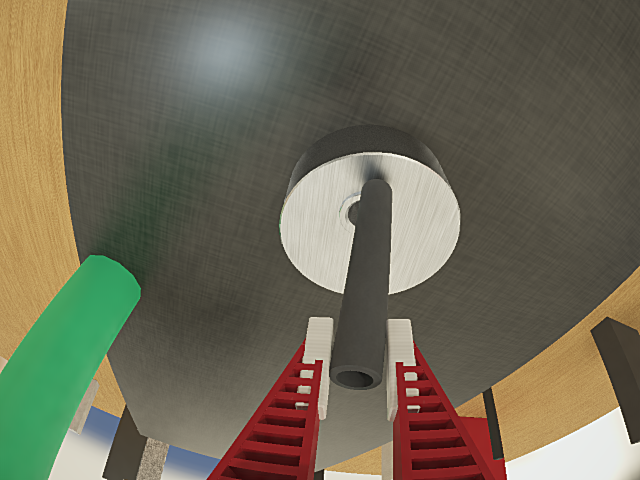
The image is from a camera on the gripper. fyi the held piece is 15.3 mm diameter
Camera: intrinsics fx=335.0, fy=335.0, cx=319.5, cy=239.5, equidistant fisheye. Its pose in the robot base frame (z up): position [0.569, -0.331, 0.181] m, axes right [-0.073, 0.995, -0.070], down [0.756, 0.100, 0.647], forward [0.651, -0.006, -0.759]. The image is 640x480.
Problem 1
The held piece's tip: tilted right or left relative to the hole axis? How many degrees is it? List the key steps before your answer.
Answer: Tip at (376, 192)
50 mm back along its center line: (369, 264)
If it were straight, that would be at (385, 265)
The difference has a component of 15.4 px left
At about 2.69 px/mm, that's 15.4 / 2.69 = 5.7 mm
Its rear end leans asin(5.7 / 50) = 7° that way, so its tip points right
So: right, 7°

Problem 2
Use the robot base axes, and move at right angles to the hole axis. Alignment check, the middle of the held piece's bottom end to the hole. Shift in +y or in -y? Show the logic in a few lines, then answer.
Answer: Move right ≈ -6.6 mm, along [-0.24, 0.97, 0.00]
Move away from the camera ≈ 15.2 mm, along [0.97, 0.24, 0.00]
y: -6.6 × 0.97 + 15.2 × 0.24 = -2.8 mm
So: -y

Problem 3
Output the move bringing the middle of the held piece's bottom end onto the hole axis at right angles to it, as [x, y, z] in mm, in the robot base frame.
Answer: [16.3, -2.8, 0.0]

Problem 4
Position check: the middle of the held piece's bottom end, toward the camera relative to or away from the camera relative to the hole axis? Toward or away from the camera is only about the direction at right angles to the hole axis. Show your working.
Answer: Tip at (376, 192), hole at (365, 216)
Gap along the axis ≈ 2.0 mm
Pushed straight in, it lands at (376, 190)
Its miss has a component of 24.9 px toward the camera
Scale that way ≈ 1.64 px/mm
Offset = 24.9 / 1.64 = 15.2 mm
So: toward

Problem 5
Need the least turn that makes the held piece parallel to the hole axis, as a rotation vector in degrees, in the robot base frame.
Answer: [-7, -1, 0]

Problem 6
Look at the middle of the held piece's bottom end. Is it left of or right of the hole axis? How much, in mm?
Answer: right, 6.6 mm

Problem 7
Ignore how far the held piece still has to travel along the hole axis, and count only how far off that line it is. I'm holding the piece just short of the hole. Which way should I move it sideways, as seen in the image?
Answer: Left.
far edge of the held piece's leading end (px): (377, 205)
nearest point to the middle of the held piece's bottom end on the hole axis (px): (365, 218)
